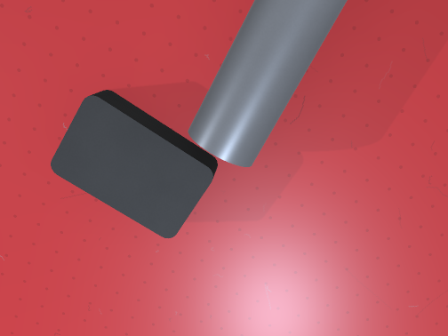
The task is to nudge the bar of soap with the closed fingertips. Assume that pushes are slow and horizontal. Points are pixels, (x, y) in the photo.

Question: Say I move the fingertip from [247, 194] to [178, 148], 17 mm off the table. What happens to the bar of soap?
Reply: It slides, and turns counterclockwise by about 20° (seen from above).
